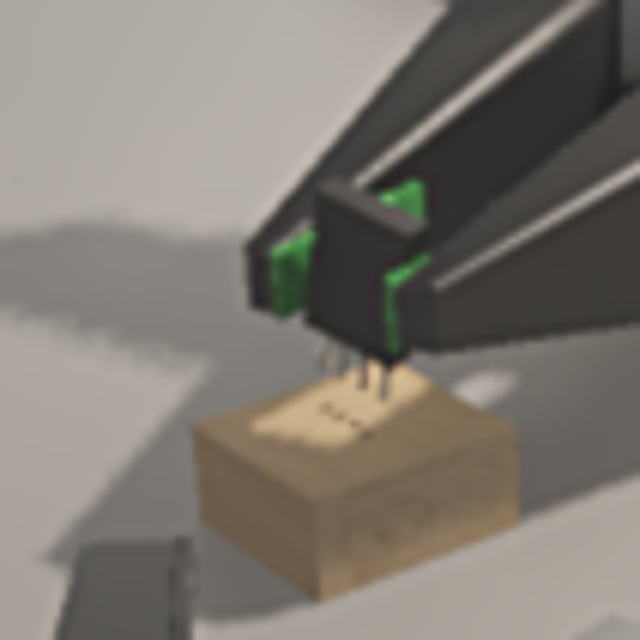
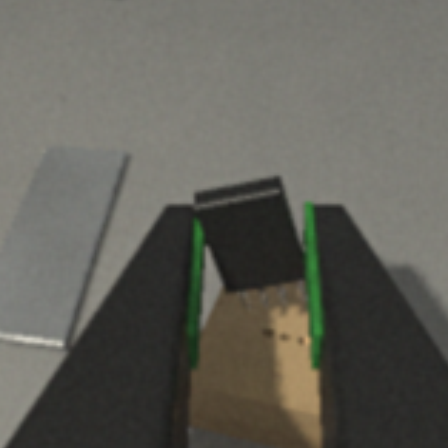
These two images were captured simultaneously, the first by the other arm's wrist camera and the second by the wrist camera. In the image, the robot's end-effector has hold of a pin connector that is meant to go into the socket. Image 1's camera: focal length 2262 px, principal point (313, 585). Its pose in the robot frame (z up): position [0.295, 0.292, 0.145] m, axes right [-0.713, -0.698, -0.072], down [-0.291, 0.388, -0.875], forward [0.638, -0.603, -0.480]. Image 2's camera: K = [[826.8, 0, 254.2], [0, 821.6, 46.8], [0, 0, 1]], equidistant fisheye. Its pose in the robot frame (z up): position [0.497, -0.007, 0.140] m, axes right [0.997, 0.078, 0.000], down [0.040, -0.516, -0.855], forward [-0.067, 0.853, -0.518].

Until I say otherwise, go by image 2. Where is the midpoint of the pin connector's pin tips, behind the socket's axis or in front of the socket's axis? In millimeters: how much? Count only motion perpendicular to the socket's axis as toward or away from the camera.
Behind, 2 mm
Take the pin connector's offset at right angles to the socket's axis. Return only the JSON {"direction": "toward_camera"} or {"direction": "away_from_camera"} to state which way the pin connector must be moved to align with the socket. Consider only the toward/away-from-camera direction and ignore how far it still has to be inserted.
{"direction": "toward_camera"}
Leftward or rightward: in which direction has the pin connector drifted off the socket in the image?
Leftward
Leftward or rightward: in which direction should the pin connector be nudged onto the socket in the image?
Rightward
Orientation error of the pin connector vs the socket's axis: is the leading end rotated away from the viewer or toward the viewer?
Toward
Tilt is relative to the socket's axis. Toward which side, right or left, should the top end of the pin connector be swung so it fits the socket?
right
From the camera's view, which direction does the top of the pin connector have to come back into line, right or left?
Right
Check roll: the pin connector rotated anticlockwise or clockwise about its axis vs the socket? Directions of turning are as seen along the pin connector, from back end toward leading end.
Anticlockwise
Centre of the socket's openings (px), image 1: (346, 419)
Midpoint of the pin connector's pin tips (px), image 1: (352, 382)
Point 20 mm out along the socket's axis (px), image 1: (336, 281)
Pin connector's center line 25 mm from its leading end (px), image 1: (369, 222)
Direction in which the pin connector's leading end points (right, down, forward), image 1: [-0.08, 0.75, 0.66]
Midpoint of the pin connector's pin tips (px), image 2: (275, 304)
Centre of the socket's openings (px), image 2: (295, 338)
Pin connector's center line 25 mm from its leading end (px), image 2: (240, 202)
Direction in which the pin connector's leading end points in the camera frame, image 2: [0.25, 0.86, 0.44]
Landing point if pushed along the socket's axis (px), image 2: (275, 328)
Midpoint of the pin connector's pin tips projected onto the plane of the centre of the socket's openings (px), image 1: (355, 432)
